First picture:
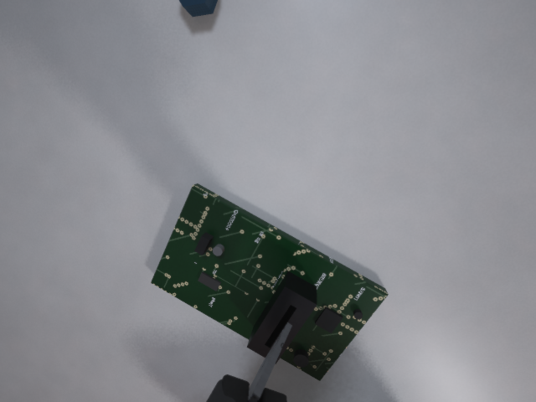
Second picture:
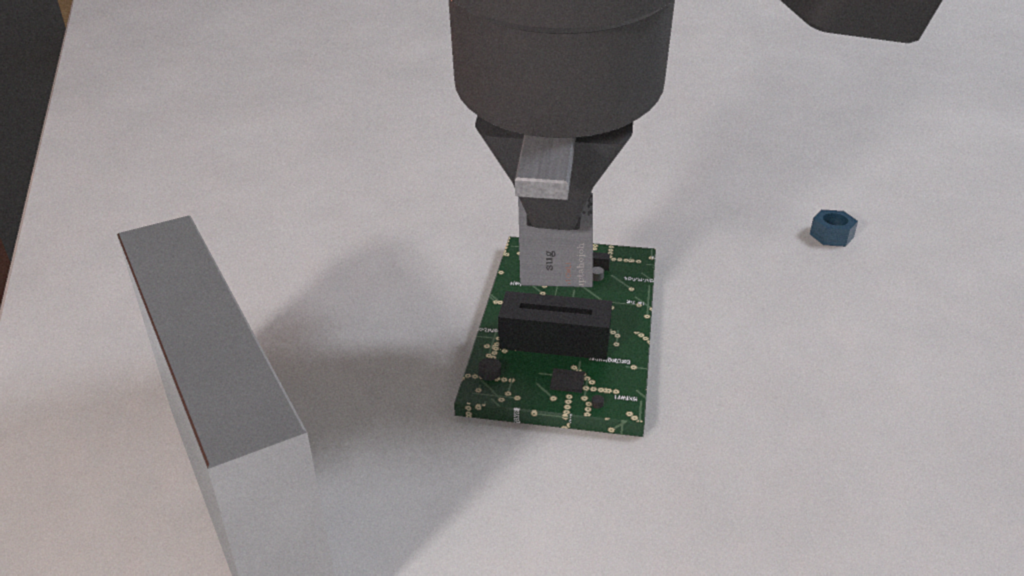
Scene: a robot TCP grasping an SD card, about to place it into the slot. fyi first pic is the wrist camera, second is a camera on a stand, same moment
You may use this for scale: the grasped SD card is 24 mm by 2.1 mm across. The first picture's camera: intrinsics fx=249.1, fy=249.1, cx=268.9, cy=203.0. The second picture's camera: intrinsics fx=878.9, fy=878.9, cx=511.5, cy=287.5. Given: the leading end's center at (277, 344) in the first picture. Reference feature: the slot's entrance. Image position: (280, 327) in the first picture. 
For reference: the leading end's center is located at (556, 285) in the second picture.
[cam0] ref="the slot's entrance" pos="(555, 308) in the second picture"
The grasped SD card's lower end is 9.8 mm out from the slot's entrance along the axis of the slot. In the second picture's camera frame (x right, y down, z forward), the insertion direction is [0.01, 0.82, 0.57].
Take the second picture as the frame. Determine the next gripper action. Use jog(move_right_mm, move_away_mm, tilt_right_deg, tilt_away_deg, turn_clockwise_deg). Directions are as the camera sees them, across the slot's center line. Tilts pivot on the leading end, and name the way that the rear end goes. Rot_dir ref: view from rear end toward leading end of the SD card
jog(0.1, 0.0, 2, -12, 2)
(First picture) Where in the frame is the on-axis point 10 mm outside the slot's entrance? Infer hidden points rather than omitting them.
(277, 344)
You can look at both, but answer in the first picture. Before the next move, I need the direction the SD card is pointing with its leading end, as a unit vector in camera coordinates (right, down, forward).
[0.36, -0.17, 0.92]
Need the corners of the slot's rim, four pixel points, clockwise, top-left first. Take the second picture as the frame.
(520, 302), (592, 309), (591, 314), (519, 308)
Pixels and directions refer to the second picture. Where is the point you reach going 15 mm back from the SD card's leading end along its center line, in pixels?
(555, 242)
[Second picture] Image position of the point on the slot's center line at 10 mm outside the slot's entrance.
(556, 284)
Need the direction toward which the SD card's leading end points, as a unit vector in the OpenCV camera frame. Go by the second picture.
[0.03, 0.92, 0.39]
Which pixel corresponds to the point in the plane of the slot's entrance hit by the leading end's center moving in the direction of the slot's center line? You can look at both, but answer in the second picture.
(555, 308)
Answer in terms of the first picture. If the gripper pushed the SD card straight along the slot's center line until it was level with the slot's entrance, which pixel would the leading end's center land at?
(280, 327)
